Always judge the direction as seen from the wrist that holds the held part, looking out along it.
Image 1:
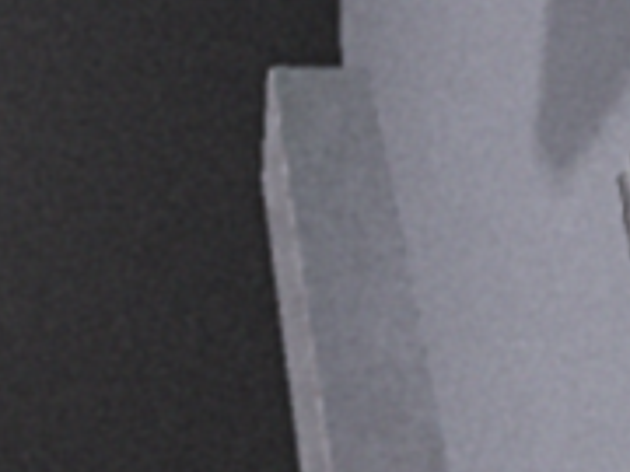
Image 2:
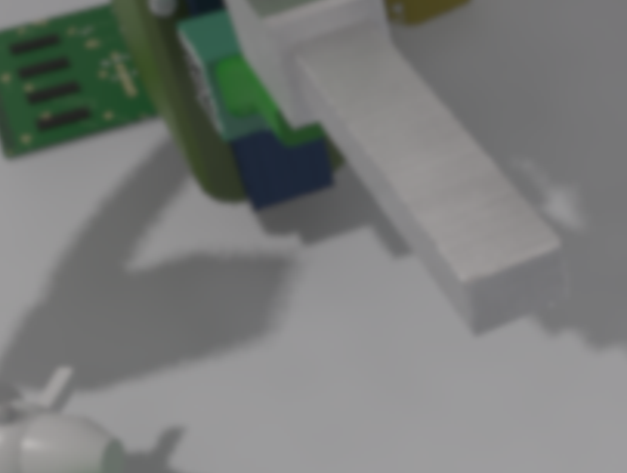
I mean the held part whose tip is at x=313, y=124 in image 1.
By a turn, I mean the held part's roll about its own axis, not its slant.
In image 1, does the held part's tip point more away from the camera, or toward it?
away
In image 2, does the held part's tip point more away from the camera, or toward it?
toward
